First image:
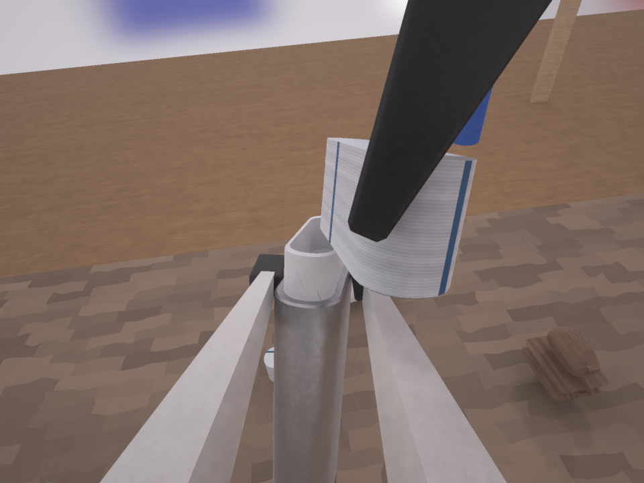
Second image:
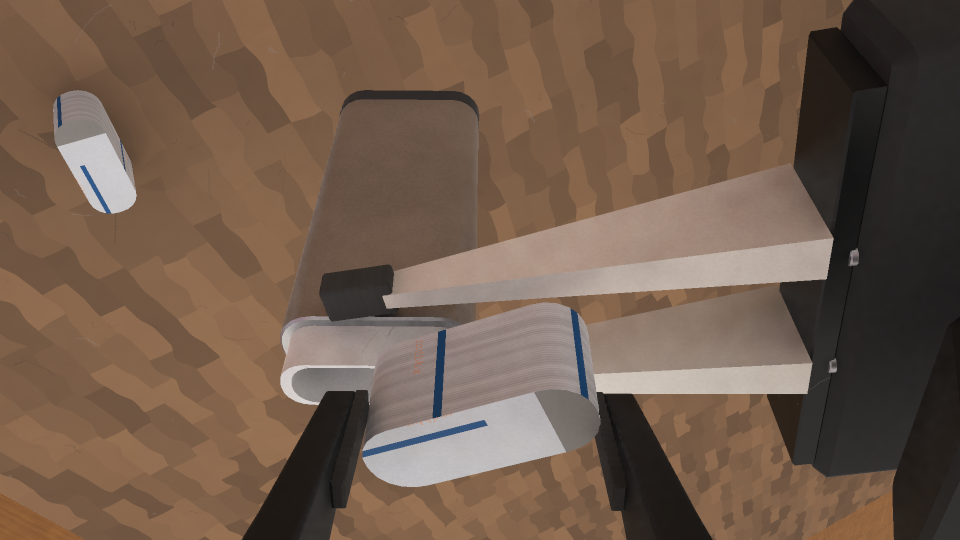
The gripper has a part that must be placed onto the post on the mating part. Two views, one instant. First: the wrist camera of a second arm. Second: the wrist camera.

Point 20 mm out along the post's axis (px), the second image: (361, 459)
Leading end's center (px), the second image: (479, 352)

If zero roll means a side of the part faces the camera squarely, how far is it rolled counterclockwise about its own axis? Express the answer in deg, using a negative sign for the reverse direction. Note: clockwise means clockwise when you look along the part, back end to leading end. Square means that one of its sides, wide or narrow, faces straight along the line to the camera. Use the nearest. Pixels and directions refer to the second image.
+22

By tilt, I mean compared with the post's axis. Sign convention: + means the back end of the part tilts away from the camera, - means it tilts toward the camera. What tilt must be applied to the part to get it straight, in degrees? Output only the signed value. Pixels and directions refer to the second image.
+2
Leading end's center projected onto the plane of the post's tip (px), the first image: (371, 269)
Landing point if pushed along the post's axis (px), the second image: (479, 337)
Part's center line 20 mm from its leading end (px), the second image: (478, 427)
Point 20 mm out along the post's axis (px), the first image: (324, 166)
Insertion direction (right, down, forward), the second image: [0.01, -0.66, 0.75]

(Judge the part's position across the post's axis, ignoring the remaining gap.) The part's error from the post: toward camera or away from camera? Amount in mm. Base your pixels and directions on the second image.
Toward camera, 18.8 mm.

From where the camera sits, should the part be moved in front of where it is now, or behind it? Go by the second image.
behind
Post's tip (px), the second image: (372, 386)

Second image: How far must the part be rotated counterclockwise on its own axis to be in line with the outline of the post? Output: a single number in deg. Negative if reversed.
-22
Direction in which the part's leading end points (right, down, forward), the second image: [0.01, -0.64, 0.77]
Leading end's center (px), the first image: (373, 250)
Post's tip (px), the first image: (321, 232)

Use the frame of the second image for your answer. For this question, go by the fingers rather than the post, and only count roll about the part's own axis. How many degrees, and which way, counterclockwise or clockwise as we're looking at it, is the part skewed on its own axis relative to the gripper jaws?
22 degrees counterclockwise

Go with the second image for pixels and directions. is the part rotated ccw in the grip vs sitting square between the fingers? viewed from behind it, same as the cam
yes

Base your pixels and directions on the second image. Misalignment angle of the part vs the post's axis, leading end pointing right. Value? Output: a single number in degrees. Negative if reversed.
0

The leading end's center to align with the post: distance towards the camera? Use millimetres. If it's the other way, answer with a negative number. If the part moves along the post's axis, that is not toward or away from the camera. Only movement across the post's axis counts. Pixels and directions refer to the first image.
-26.3

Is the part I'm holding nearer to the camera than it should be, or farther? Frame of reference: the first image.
It's nearer than it should be.
